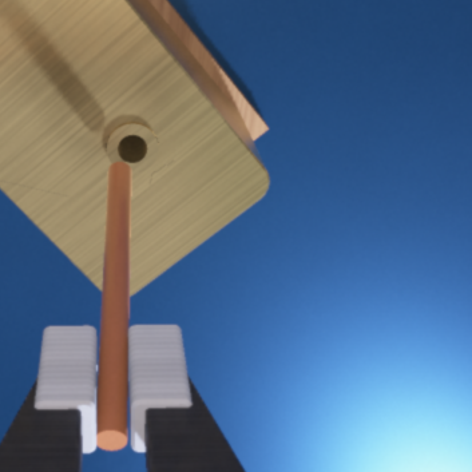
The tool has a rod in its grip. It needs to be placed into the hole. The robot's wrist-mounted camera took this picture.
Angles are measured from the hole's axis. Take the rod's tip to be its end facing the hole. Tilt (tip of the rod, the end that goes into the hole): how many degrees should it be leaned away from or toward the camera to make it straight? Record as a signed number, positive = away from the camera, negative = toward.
15°
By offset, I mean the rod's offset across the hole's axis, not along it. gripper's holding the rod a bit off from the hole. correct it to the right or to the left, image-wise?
to the right
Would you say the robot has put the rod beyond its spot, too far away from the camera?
Yes
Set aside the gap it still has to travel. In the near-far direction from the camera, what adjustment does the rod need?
Move it nearer the camera.
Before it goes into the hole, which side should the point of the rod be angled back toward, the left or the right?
It should be angled back toward the left.
